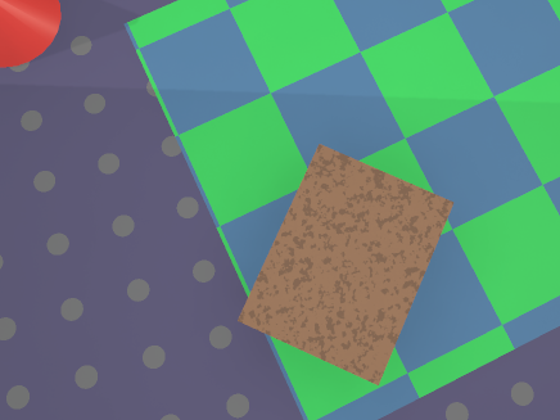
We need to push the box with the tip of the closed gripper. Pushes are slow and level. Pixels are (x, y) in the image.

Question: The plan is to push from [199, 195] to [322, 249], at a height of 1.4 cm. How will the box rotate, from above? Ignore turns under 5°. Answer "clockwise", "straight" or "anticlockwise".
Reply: straight

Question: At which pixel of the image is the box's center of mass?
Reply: [346, 261]
